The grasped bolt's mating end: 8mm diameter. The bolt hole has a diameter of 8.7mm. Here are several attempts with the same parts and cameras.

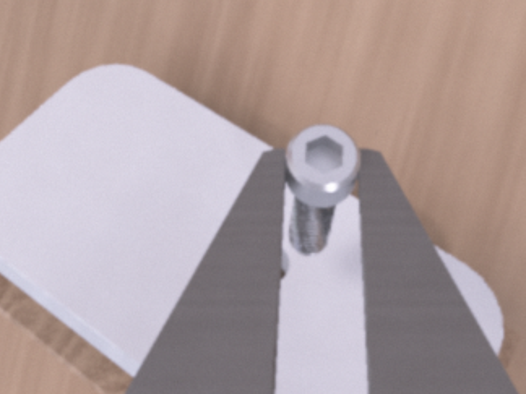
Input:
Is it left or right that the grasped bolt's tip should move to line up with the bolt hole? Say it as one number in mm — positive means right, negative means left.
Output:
-7.4
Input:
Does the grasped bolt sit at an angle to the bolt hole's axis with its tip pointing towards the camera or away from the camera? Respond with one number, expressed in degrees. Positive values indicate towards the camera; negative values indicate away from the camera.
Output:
-5.5
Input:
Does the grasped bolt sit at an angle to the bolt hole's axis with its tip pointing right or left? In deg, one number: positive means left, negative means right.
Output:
1.8
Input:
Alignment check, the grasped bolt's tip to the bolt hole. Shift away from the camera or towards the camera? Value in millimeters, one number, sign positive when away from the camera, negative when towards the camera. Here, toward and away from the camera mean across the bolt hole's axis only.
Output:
-0.8

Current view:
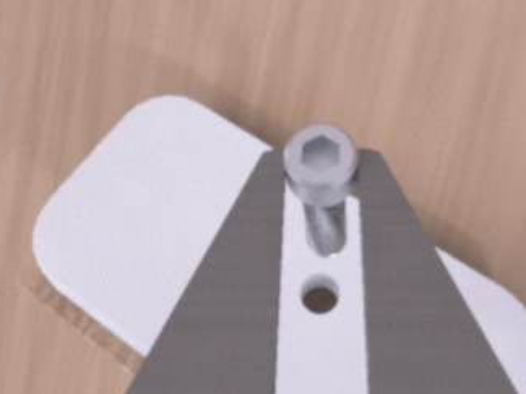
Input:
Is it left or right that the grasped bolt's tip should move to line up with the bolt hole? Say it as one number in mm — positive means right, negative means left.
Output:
-1.4
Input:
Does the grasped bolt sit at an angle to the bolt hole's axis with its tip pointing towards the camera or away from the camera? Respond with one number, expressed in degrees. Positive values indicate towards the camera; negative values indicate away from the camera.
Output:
1.3
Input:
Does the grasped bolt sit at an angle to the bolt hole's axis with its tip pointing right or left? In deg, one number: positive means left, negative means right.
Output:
-2.1
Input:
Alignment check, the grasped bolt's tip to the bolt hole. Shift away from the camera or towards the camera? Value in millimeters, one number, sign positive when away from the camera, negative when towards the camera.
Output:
-0.7

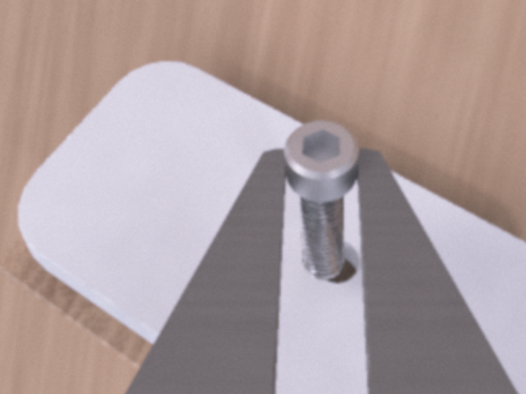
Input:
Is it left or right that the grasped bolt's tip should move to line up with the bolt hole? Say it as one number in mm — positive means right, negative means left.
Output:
2.7
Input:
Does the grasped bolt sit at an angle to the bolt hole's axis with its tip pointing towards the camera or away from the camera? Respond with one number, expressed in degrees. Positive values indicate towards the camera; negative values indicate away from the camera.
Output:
9.6
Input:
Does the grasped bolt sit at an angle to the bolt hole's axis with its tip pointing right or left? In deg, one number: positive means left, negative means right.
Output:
-0.6
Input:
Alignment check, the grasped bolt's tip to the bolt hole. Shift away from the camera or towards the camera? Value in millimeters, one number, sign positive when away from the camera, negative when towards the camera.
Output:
2.9

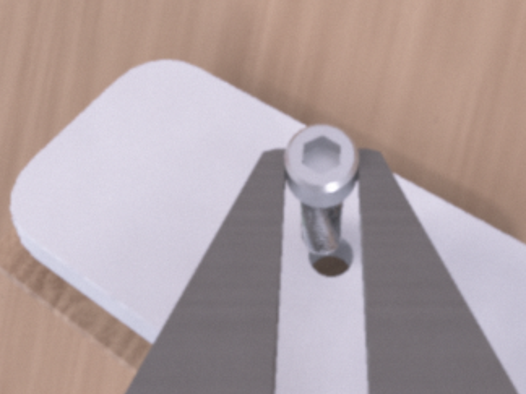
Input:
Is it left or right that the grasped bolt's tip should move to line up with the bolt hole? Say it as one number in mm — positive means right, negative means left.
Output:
1.9
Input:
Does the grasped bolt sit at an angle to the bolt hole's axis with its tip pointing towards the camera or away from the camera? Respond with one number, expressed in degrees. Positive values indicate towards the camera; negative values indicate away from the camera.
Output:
-7.4
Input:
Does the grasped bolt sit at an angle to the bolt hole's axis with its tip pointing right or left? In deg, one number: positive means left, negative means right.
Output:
-0.2
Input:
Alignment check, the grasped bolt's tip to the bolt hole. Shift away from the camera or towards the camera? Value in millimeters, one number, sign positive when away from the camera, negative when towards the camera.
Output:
-3.2

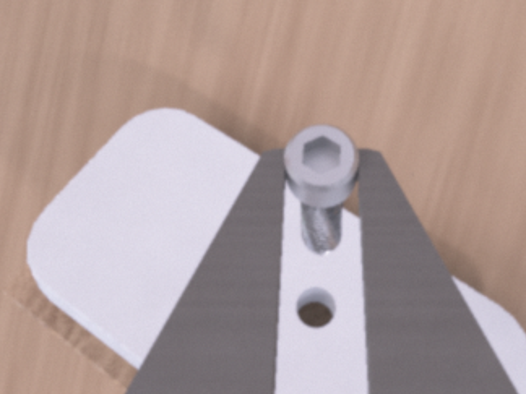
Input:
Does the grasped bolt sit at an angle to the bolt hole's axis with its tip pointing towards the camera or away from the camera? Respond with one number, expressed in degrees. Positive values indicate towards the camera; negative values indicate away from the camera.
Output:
-2.4
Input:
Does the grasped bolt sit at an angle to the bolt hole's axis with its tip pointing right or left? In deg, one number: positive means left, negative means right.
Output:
-2.1
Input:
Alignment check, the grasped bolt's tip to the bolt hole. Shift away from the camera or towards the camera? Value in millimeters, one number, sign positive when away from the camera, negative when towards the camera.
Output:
-2.2

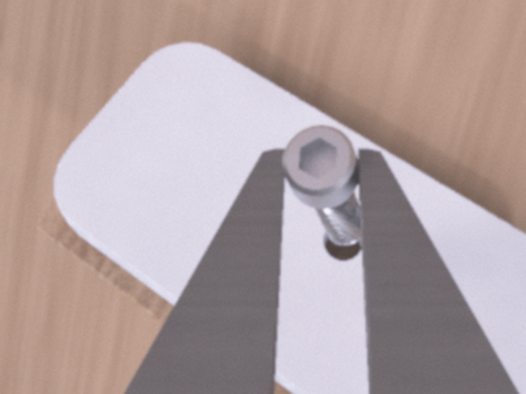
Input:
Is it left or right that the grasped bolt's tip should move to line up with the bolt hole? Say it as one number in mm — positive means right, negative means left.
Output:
-0.2
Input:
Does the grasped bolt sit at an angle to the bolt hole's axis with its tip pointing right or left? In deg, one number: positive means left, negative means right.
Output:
-9.2
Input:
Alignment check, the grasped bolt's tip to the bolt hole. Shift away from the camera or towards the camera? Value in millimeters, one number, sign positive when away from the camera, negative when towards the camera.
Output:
3.7

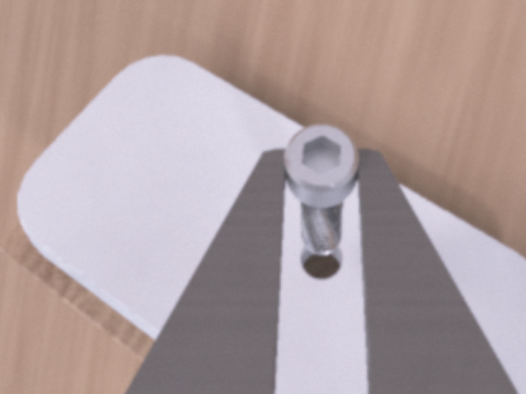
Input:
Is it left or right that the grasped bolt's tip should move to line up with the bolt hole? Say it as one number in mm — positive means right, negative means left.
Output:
0.0
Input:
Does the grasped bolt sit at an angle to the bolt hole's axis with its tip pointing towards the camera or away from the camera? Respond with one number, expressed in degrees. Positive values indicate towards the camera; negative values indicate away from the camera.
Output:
0.0
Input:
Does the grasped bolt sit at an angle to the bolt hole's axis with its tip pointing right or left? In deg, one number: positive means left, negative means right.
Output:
0.0
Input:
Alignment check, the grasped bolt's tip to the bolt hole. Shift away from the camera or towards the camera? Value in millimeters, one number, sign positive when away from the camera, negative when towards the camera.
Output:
0.0

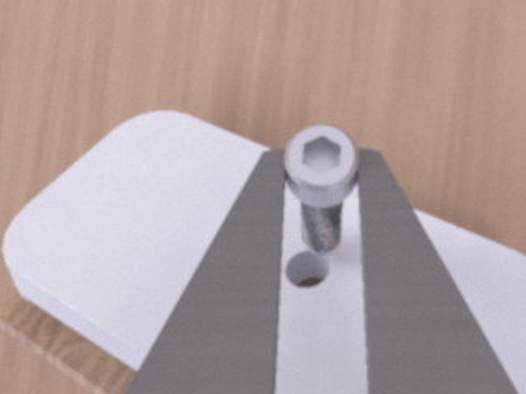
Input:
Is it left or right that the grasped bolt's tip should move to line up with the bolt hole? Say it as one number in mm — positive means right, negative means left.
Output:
-3.8
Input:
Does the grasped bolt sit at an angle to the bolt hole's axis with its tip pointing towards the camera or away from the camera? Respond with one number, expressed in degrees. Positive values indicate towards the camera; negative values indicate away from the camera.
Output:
-19.2
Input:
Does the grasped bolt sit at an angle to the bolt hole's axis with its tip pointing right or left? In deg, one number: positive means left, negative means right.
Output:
3.6
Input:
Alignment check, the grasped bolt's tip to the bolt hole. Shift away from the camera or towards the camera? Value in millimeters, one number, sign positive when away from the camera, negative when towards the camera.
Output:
-3.4
